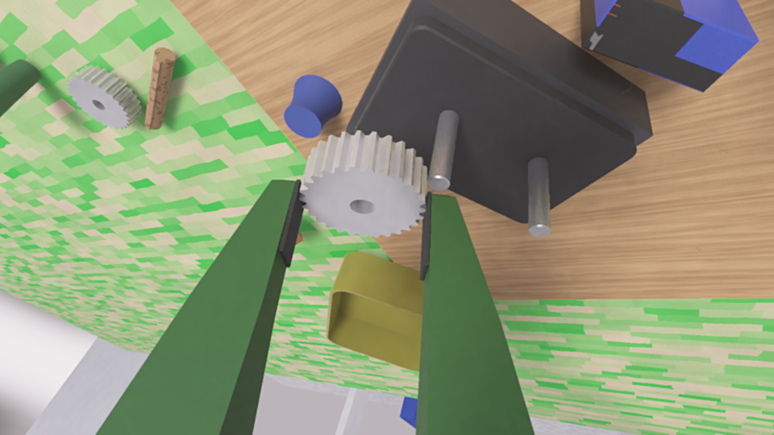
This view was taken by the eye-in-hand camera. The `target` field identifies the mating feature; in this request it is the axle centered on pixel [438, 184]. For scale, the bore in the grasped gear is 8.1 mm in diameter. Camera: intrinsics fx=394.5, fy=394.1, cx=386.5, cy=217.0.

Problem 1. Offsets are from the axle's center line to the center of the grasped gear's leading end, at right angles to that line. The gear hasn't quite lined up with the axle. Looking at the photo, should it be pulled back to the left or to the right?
It should be pulled back to the right.
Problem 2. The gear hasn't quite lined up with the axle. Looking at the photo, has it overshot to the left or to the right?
It has overshot to the left.
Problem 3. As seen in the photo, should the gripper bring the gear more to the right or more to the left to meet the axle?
It should bring it more to the right.
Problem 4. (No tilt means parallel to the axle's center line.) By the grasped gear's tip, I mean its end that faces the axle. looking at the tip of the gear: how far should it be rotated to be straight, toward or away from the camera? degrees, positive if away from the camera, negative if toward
+2.7°
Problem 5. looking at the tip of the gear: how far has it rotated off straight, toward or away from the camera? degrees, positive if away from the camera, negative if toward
-2.7°
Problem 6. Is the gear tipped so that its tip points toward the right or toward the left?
Its tip points toward the left.
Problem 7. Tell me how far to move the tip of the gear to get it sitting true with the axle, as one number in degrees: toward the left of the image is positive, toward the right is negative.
-6.6°
